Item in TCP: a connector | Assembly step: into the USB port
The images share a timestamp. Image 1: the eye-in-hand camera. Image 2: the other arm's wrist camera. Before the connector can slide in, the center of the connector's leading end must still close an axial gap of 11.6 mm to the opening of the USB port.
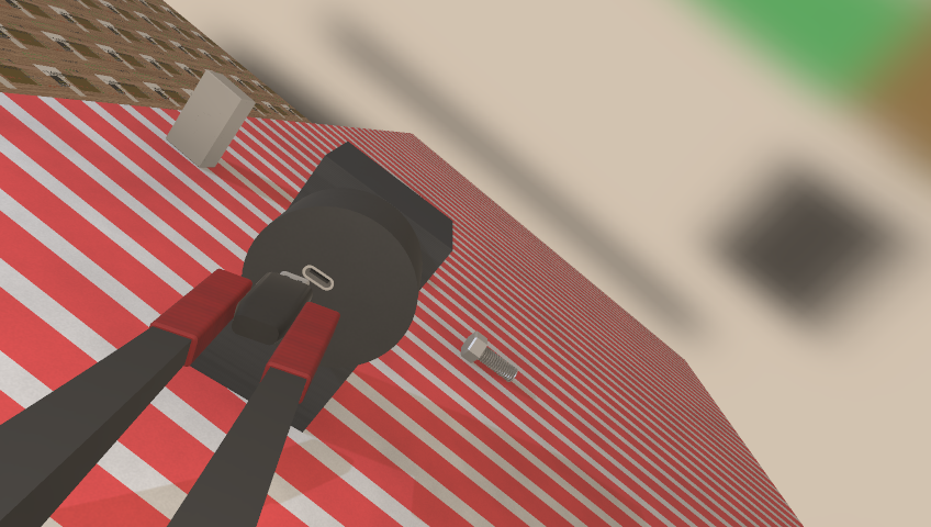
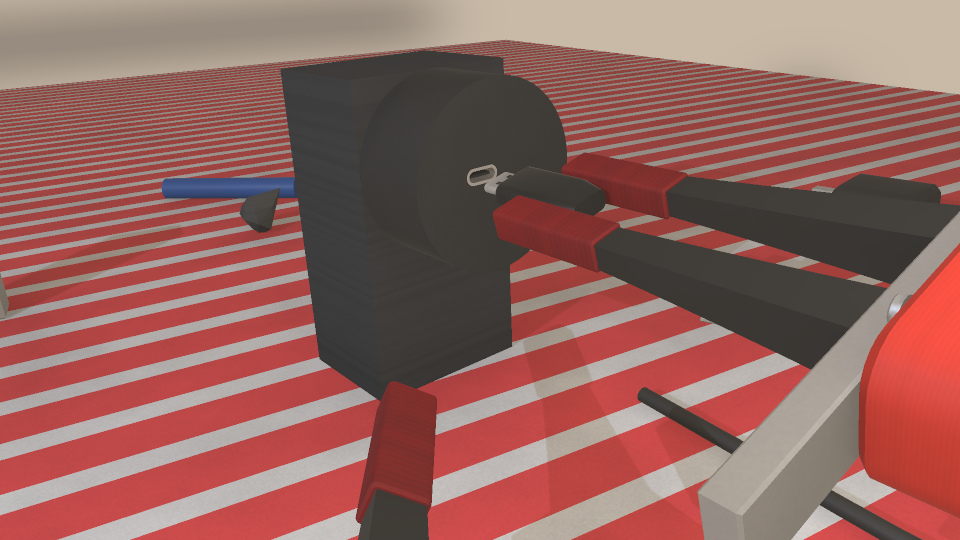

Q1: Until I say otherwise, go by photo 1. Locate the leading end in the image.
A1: (295, 278)
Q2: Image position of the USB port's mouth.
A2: (318, 277)
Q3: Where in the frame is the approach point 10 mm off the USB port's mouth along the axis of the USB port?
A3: (309, 290)
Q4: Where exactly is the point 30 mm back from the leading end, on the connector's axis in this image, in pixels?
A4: (257, 327)
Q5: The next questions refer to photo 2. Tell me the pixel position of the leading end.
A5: (496, 181)
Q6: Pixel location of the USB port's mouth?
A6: (482, 175)
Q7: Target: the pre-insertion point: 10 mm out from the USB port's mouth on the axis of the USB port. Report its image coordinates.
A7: (507, 181)
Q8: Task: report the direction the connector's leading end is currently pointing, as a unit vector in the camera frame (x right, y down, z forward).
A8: [-0.64, -0.26, 0.72]
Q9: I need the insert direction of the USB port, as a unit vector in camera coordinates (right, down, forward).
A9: [-0.64, -0.26, 0.72]
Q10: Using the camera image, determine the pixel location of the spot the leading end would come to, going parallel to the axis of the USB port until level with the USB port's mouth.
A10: (466, 173)
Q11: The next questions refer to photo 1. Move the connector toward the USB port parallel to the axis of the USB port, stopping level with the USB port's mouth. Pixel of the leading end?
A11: (306, 264)
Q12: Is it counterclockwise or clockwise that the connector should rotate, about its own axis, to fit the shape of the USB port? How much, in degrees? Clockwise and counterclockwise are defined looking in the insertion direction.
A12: Clockwise, 15.1°
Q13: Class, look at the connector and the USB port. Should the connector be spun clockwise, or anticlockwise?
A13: clockwise
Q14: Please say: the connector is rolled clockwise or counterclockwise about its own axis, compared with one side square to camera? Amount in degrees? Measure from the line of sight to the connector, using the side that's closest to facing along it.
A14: Counterclockwise, 16.4°
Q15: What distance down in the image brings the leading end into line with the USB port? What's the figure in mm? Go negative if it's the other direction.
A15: 4
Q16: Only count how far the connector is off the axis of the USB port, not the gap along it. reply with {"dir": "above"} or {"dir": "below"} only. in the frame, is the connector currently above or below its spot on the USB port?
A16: {"dir": "above"}
